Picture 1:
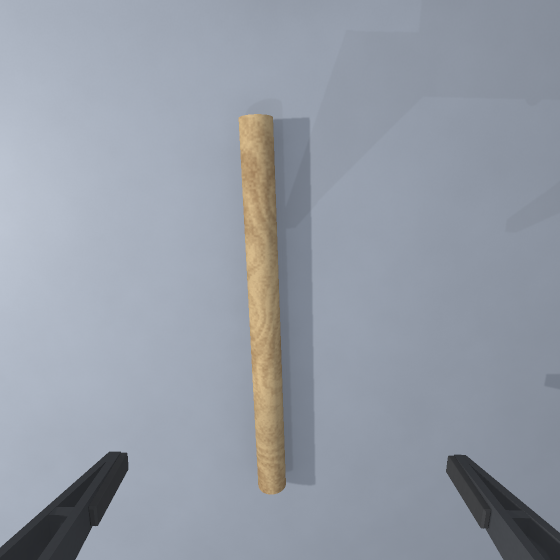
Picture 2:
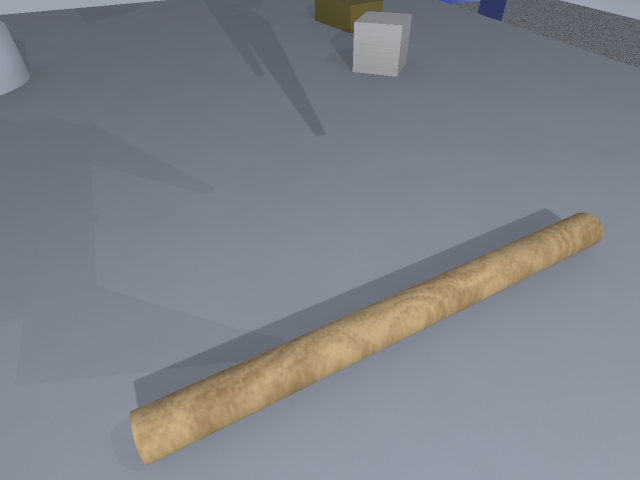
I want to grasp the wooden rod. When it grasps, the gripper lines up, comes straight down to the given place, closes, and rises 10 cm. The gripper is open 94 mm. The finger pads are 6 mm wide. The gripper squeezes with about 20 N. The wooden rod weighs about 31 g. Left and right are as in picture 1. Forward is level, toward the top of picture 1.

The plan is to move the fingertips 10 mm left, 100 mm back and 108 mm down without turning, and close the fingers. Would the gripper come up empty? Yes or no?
No

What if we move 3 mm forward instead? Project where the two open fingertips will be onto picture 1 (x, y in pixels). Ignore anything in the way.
(127, 449) and (447, 452)

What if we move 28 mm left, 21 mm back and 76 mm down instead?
(132, 393) and (320, 395)

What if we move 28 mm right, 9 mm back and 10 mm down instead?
(228, 462) and (515, 464)

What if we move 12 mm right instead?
(169, 459) and (486, 462)

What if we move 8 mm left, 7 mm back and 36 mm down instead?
(146, 413) and (385, 415)
